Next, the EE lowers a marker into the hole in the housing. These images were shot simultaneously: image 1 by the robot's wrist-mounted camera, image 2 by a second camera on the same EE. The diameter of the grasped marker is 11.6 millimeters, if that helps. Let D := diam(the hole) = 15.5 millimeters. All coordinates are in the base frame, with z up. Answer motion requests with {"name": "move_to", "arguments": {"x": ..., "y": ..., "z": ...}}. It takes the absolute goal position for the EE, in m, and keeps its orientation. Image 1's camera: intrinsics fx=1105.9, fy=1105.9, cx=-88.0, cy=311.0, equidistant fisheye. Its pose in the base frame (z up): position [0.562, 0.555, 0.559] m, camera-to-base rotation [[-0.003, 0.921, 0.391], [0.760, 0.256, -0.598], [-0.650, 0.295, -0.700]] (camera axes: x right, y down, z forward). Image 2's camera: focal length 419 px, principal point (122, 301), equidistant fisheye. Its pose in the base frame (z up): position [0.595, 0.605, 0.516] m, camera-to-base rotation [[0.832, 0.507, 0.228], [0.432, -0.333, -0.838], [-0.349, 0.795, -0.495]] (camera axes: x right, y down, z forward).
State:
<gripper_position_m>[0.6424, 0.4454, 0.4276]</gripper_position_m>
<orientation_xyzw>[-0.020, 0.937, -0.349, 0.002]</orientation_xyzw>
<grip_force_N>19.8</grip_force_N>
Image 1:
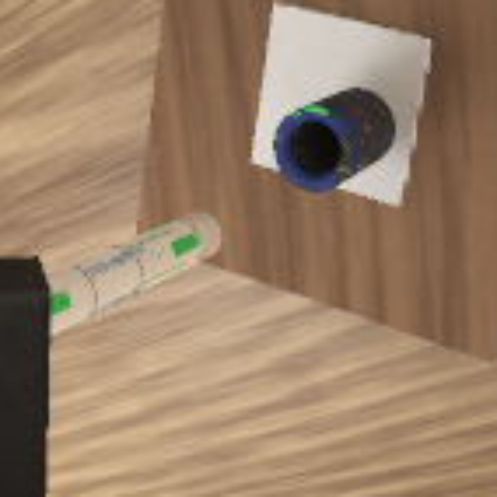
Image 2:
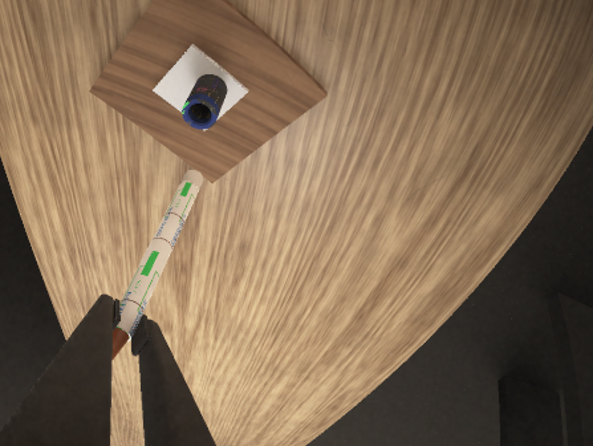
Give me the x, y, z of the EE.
[0.6424, 0.4454, 0.4276]
